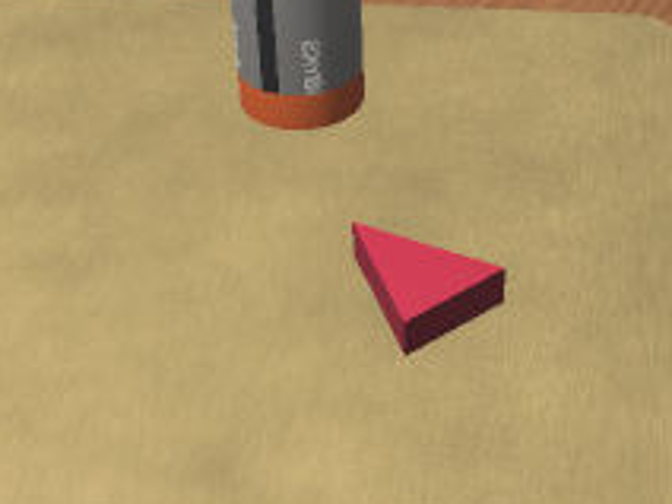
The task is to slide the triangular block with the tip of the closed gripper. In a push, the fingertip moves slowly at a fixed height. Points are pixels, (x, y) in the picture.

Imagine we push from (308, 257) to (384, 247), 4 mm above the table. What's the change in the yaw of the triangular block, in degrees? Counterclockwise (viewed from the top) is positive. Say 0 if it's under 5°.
-24
